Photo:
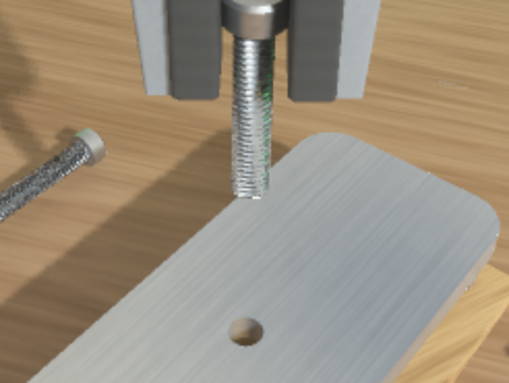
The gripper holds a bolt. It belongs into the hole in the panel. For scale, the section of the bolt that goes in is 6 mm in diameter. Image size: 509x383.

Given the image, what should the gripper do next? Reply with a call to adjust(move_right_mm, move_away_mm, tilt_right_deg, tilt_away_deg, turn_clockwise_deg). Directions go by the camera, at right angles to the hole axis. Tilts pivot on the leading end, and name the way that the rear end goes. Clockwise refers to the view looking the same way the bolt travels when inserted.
adjust(0.0, -0.2, 0, 0, 0)

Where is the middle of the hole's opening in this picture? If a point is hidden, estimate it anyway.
(245, 331)

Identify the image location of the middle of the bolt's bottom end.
(249, 187)

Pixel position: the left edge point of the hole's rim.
(227, 331)

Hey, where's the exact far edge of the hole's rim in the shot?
(246, 317)

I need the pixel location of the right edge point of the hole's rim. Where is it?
(263, 332)

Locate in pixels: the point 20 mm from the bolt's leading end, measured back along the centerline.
(252, 85)

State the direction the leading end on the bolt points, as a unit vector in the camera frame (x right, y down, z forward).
[-0.02, 0.74, 0.67]

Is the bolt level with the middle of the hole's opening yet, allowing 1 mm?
No

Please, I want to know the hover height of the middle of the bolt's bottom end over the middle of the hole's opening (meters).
0.036

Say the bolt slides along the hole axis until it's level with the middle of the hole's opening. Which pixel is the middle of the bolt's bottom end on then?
(245, 330)

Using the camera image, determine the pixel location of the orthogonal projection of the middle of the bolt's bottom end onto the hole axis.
(249, 188)
